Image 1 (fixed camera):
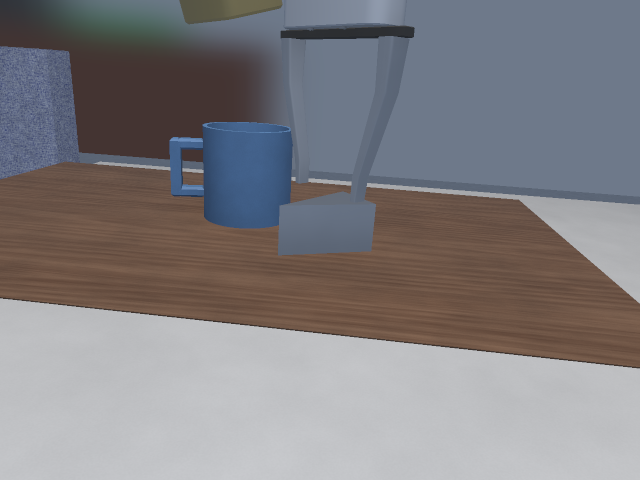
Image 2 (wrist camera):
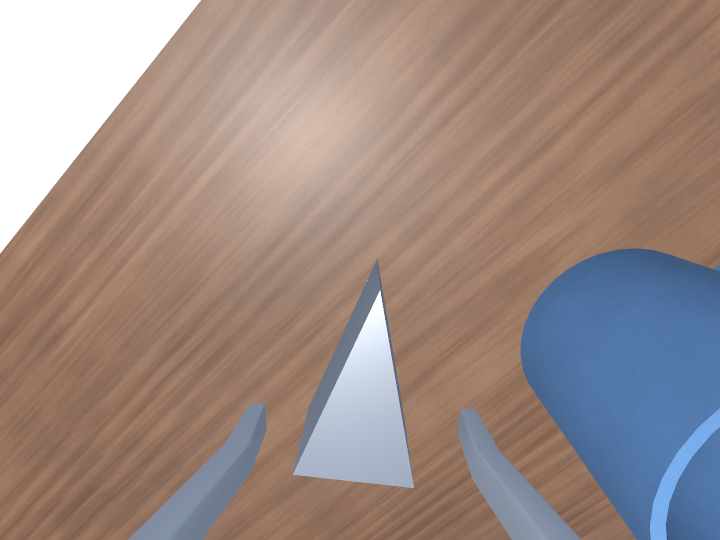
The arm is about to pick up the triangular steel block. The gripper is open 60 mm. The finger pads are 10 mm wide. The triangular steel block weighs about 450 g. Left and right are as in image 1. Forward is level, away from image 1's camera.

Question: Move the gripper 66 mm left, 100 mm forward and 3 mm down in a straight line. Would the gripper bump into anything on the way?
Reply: Yes
